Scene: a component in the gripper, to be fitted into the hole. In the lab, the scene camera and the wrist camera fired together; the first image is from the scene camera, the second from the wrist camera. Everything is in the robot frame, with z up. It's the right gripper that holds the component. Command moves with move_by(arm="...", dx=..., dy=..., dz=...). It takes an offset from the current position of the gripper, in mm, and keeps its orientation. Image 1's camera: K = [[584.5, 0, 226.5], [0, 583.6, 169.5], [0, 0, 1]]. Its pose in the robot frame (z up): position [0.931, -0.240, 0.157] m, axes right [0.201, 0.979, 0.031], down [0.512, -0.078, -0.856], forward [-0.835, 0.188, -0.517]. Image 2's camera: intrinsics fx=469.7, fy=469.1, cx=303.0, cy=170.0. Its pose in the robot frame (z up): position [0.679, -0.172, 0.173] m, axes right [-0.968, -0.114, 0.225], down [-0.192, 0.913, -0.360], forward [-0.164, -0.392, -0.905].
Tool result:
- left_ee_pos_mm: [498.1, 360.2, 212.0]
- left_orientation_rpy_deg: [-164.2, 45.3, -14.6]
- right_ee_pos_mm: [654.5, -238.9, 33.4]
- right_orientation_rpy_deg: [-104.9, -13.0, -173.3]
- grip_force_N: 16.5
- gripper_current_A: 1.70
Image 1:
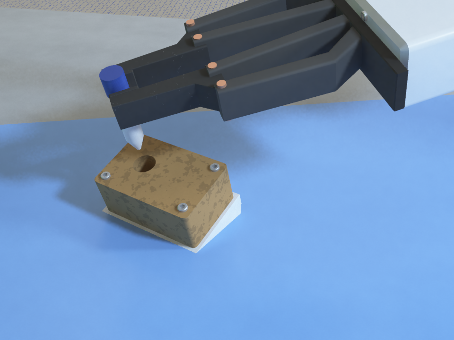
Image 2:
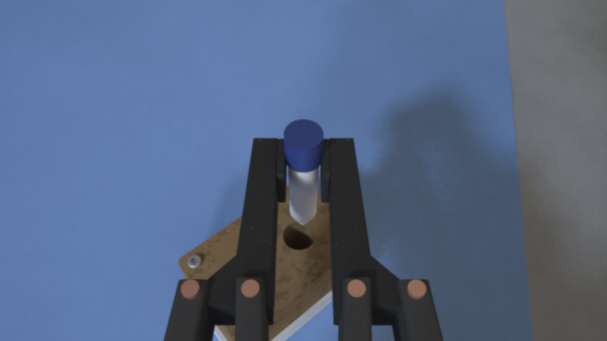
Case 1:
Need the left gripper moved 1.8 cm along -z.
move_by(arm="left", dx=0.0, dy=0.0, dz=-18.0)
